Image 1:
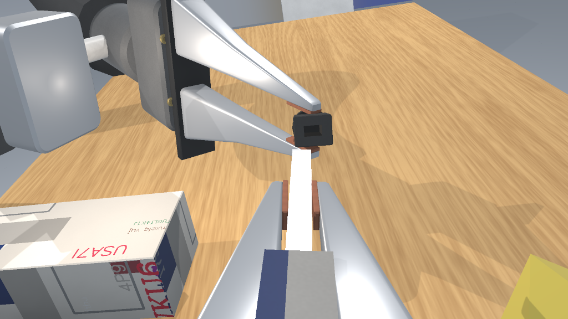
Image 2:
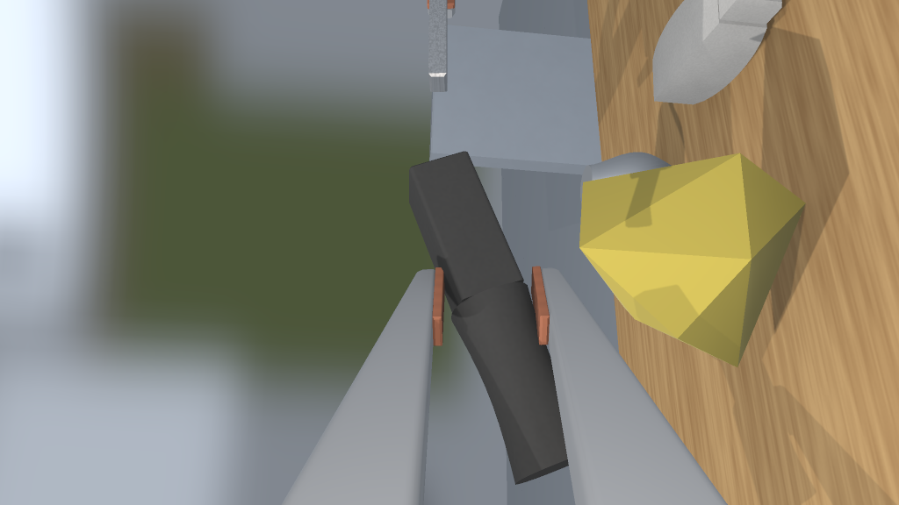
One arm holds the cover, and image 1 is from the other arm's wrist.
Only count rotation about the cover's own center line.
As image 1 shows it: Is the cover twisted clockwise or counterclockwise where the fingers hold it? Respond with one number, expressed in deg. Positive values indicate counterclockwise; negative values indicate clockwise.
+5
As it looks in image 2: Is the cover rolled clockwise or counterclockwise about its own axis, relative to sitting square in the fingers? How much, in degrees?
5° clockwise
